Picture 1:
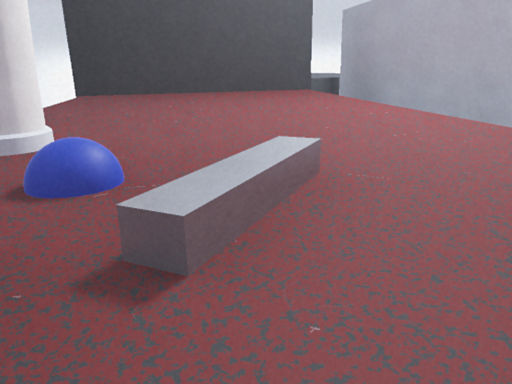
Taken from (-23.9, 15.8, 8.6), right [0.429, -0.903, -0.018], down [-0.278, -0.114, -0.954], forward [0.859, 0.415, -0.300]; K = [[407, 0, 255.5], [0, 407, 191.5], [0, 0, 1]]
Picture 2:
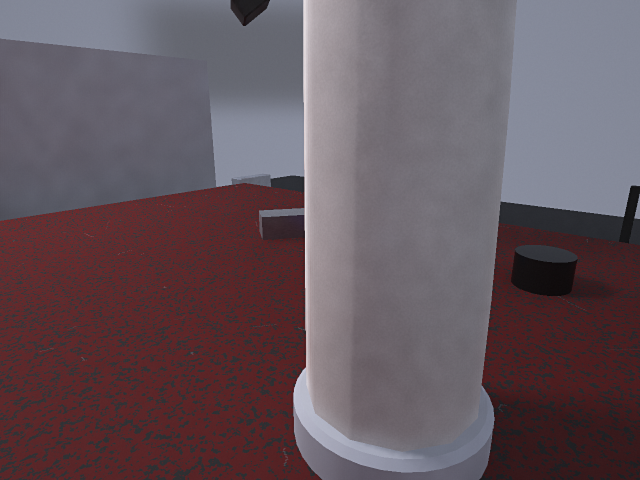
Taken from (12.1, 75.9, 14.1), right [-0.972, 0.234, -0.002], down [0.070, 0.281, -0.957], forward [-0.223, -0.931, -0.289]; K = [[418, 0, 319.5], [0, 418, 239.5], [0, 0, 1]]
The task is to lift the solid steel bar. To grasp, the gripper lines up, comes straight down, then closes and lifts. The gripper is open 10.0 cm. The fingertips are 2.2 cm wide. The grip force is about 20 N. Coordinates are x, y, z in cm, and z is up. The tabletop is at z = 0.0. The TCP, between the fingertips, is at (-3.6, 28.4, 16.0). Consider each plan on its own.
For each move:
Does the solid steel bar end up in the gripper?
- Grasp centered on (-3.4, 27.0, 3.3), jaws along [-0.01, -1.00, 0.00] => No.
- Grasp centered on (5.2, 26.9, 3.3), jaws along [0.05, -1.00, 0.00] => No.
